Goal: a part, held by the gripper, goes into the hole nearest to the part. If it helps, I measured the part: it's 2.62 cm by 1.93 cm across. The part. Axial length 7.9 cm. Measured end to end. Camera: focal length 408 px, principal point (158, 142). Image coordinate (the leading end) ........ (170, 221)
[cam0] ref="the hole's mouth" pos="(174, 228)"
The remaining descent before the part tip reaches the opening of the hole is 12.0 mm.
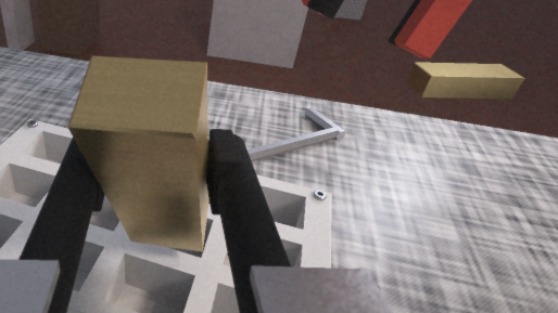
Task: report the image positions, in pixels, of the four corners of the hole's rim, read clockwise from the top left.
(151, 202), (213, 219), (201, 257), (133, 237)

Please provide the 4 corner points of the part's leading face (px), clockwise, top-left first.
(143, 195), (206, 203), (201, 250), (133, 240)

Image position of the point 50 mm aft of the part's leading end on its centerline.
(155, 158)

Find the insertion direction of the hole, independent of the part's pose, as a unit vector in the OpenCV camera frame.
[-0.04, 0.81, 0.59]

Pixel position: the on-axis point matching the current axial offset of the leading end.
(176, 207)

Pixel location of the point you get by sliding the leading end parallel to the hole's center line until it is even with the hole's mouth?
(169, 243)

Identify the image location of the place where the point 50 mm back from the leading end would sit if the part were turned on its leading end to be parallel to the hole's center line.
(181, 107)

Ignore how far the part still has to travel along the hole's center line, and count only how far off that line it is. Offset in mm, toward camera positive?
8 mm

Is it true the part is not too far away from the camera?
Yes

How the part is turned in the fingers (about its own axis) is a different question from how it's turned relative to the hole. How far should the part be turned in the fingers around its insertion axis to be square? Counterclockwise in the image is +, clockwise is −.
9°

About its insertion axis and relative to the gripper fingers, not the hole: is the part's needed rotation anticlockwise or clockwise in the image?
anticlockwise

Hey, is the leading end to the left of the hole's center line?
yes

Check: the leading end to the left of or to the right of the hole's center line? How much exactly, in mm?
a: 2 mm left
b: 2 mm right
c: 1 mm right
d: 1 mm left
a

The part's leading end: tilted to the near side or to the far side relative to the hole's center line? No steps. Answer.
far side

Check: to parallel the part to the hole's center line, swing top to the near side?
no

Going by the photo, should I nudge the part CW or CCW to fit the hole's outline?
Nudge it 8° CW.

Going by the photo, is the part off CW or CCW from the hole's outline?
It's off 8° CCW.
